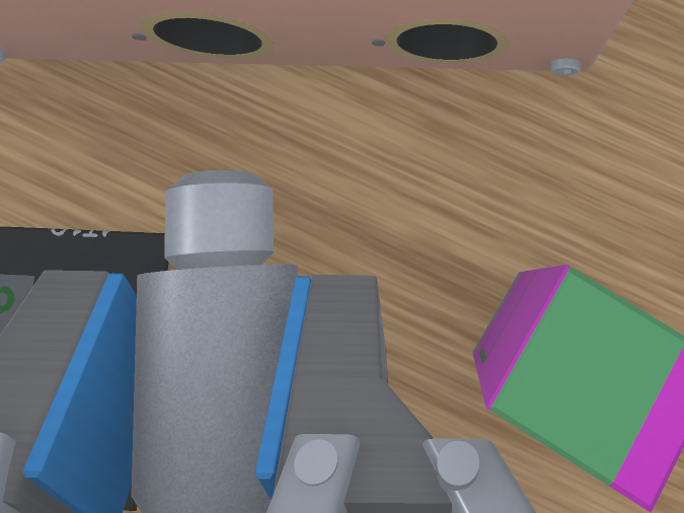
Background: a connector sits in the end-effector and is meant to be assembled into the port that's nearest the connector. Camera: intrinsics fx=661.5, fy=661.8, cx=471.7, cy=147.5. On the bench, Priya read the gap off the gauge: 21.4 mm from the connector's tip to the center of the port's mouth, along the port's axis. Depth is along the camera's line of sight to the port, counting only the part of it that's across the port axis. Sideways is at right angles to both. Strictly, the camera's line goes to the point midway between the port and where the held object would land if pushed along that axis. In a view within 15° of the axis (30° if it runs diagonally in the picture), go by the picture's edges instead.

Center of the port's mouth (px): (209, 37)
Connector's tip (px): (220, 176)
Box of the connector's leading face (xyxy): [182, 170, 257, 182]
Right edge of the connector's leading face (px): (257, 176)
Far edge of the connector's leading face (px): (219, 182)
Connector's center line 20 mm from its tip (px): (220, 312)
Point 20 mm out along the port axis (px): (196, 164)
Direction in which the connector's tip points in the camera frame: [-0.08, -0.98, 0.20]
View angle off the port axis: 71°
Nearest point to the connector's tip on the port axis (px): (195, 174)
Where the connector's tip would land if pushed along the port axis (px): (233, 42)
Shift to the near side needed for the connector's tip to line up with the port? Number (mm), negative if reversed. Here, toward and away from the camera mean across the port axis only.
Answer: 0.6
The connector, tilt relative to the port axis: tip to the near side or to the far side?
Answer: Far side
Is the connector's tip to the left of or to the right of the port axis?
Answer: Right
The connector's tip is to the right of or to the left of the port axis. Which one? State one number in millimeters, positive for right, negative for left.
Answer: 3.6
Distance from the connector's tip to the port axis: 3.6 mm
